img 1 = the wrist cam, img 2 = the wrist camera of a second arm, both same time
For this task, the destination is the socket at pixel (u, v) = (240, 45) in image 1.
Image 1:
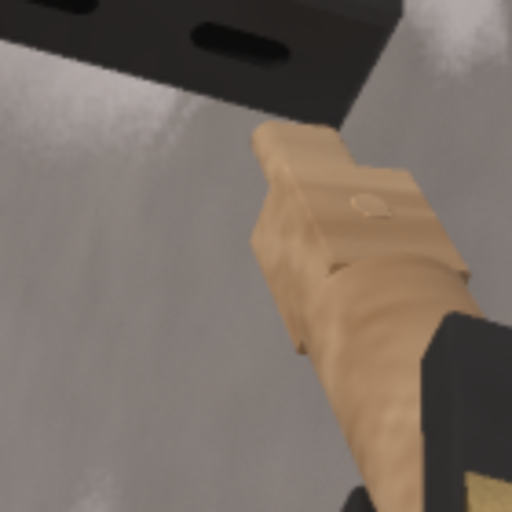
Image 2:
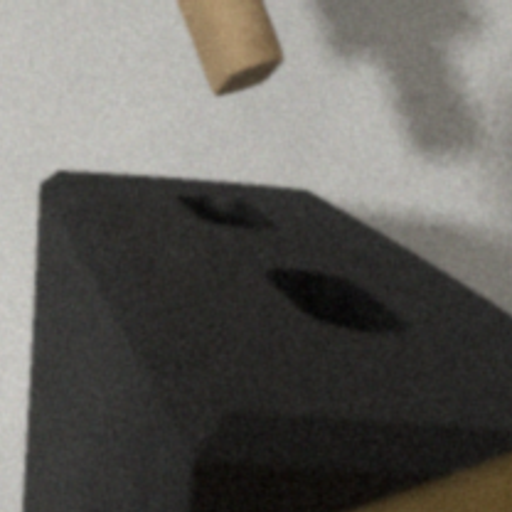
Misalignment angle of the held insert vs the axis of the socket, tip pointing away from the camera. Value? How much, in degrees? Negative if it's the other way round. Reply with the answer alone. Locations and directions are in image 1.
+17.7
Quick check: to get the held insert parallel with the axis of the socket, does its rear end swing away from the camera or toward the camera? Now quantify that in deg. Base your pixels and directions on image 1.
away, 17.7°
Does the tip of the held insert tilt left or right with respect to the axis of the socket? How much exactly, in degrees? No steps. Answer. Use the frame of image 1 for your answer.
left, 20.4°
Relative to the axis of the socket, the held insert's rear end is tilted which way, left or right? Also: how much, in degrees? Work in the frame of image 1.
right, 20.4°
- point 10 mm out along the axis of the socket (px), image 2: [237, 57]
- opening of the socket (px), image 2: [224, 211]
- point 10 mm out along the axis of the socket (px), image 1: [229, 115]
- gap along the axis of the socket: 8.3 mm
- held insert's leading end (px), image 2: [248, 78]
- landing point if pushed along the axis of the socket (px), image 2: [238, 193]
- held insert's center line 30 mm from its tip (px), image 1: [388, 320]
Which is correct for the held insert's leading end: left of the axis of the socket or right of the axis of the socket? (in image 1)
right
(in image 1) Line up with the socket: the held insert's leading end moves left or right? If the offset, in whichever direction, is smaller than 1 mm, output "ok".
left
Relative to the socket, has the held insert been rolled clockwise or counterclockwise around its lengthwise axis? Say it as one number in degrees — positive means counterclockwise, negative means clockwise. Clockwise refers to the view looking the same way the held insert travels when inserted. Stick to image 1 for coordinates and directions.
-2.5
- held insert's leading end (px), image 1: [295, 139]
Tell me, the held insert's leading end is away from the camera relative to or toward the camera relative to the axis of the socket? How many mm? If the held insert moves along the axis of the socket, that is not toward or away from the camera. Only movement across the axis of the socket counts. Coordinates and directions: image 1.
away, 4.6 mm
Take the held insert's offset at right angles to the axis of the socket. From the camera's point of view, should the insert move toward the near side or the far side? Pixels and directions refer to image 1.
Toward the near side.
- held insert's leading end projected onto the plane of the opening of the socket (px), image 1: [302, 81]
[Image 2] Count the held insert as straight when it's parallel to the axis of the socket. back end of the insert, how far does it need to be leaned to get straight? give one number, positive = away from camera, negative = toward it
-11.6°
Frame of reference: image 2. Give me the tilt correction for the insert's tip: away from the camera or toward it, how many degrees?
Away from the camera, 11.6°
